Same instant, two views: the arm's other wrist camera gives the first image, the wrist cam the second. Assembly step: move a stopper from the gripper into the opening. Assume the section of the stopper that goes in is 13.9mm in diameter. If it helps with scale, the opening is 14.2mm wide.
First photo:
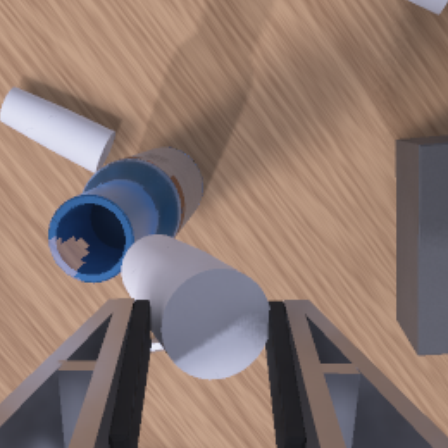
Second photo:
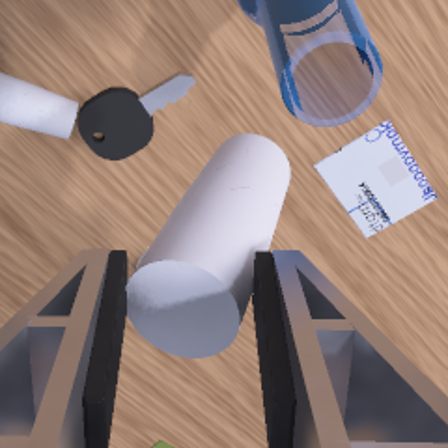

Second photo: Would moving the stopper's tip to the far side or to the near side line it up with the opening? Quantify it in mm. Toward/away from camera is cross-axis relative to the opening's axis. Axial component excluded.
6 mm to the far side

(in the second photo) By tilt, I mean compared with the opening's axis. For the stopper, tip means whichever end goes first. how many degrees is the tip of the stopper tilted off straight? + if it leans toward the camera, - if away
-8.6°

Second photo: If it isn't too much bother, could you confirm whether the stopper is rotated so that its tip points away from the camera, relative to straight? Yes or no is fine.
Yes

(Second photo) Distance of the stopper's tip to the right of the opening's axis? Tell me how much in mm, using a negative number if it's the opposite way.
-16

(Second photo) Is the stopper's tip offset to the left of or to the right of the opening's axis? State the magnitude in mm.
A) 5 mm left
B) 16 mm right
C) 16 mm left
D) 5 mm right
C
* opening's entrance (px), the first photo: (90, 239)
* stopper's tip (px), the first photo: (156, 270)
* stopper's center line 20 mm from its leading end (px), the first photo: (187, 298)
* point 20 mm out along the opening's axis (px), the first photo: (67, 255)
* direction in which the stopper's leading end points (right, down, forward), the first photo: [-0.24, -0.35, 0.90]
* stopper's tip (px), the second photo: (251, 170)
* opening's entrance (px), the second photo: (331, 82)
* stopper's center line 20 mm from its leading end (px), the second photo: (214, 243)
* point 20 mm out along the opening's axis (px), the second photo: (353, 142)
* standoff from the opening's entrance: 28 mm
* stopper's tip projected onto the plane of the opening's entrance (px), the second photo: (233, 80)
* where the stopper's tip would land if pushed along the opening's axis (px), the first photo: (174, 245)
